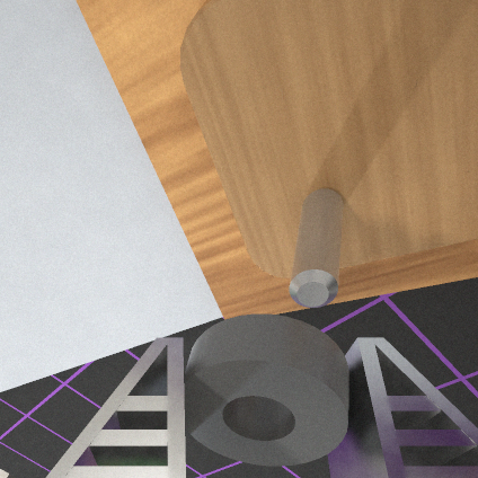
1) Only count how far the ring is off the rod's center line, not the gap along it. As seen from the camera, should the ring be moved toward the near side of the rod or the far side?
far
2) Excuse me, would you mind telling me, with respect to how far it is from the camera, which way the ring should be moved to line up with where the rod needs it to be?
Farther from the camera
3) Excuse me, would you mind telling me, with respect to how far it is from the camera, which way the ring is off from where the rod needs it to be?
Too near the camera
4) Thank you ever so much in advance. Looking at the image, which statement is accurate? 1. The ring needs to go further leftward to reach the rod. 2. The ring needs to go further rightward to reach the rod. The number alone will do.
2
